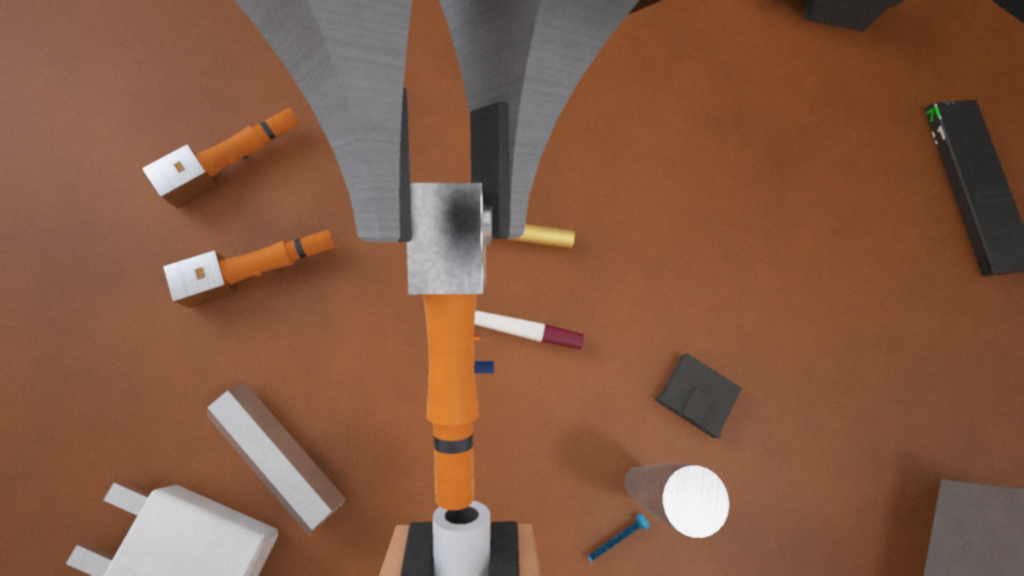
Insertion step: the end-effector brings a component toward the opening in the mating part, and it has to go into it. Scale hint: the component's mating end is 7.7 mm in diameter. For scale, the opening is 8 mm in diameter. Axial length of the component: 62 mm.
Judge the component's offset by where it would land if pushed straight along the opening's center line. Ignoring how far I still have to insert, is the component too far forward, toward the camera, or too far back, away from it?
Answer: It's too far forward.
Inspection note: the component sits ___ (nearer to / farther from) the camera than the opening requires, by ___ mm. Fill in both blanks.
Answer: Nearer to, 14.0 mm
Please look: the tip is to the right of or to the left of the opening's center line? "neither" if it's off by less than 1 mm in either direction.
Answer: Left
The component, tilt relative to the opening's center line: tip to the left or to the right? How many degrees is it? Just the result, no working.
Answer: 0 degrees
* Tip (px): (454, 500)
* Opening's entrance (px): (461, 514)
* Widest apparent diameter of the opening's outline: 35 px
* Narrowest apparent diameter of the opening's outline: 19 px
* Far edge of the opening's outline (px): (461, 505)
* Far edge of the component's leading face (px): (454, 490)
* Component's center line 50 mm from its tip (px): (449, 250)
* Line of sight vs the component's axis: 61 degrees
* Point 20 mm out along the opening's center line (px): (460, 432)
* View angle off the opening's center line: 59 degrees
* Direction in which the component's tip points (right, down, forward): [0.01, 0.99, 0.14]
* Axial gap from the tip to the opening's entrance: 11.5 mm
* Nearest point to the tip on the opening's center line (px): (461, 467)
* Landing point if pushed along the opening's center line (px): (455, 552)
